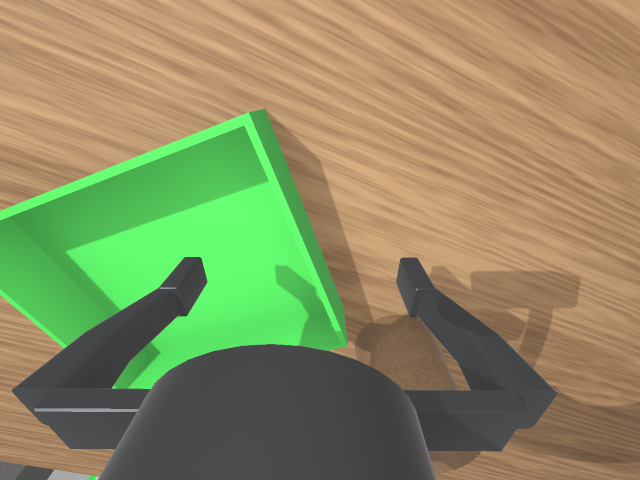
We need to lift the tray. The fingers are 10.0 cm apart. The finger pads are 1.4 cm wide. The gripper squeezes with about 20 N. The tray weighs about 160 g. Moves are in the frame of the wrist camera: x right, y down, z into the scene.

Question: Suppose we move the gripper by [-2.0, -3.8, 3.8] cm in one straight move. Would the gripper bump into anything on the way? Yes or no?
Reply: Yes

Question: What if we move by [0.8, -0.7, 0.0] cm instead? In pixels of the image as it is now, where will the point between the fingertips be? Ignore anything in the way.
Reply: [316, 256]
